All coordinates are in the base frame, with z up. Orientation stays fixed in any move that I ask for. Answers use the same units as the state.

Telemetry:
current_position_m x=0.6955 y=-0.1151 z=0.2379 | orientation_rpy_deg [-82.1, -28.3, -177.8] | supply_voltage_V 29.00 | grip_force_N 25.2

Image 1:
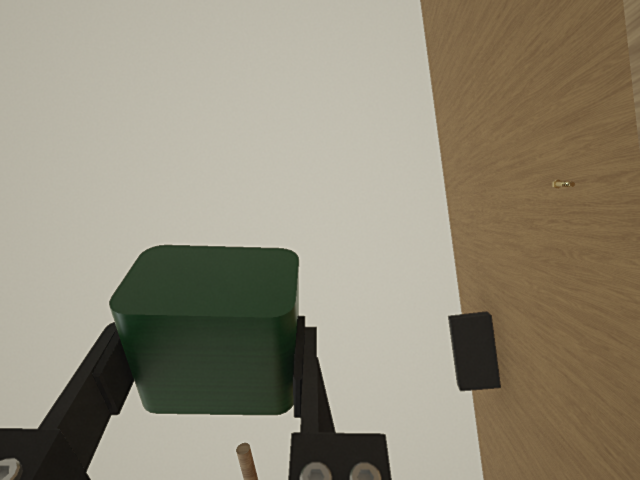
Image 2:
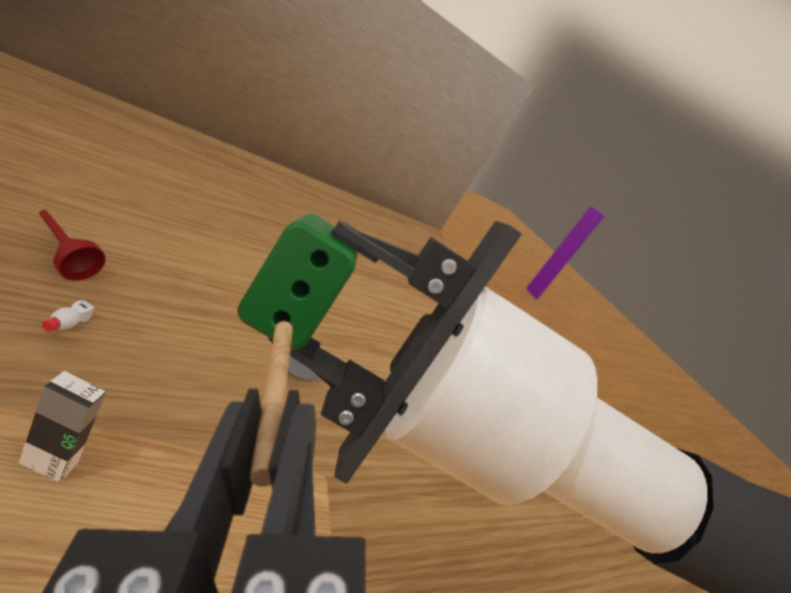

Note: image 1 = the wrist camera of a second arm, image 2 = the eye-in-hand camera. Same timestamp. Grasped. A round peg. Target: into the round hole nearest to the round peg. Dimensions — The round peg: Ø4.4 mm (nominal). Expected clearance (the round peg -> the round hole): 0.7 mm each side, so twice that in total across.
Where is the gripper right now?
x=0.6955 y=-0.1151 z=0.2379
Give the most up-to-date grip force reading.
25.2 N
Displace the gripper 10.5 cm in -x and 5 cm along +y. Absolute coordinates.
x=0.5905 y=-0.0651 z=0.2379
